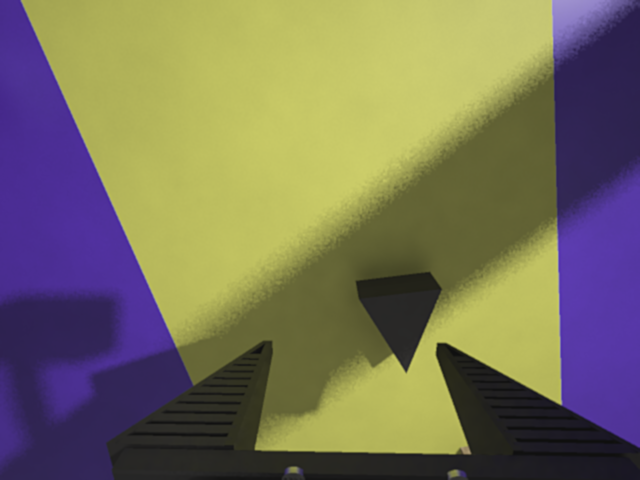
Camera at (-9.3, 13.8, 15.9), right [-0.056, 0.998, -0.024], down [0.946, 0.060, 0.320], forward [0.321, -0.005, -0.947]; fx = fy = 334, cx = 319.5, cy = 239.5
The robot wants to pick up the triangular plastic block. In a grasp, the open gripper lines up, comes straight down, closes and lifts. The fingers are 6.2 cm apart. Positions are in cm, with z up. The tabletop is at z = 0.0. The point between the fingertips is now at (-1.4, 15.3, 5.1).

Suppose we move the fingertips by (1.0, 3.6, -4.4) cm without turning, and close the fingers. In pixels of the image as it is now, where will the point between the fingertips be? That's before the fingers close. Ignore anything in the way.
(415, 314)

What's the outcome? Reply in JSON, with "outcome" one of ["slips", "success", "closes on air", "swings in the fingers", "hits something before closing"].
{"outcome": "success"}
